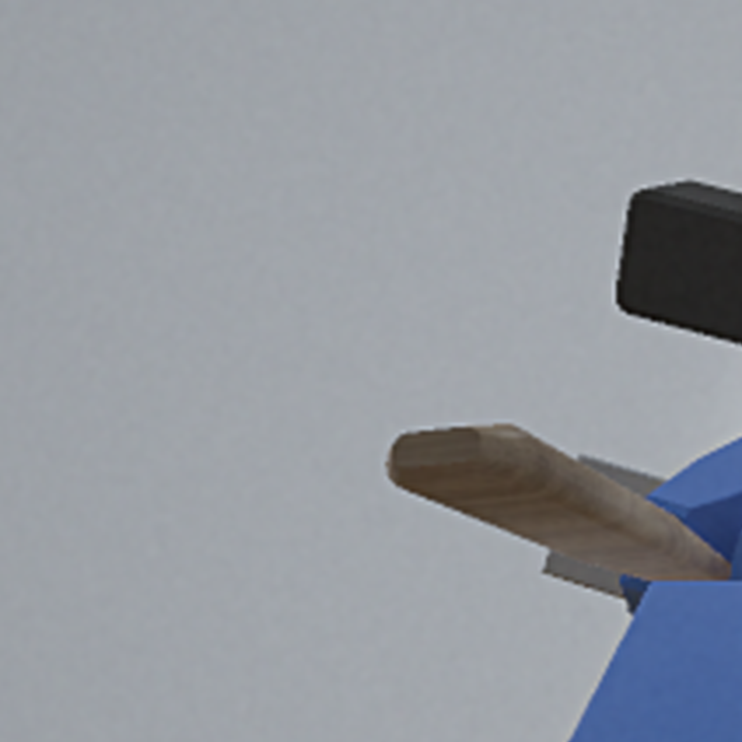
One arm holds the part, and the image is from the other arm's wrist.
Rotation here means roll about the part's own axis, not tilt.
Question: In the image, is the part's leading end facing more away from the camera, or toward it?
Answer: Toward
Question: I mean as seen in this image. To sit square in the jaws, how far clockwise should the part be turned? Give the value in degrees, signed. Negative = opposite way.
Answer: +22
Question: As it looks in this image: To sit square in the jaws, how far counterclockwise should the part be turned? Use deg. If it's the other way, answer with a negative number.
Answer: -22
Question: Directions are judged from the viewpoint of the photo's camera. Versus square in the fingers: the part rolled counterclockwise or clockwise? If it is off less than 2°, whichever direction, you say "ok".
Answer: Counterclockwise
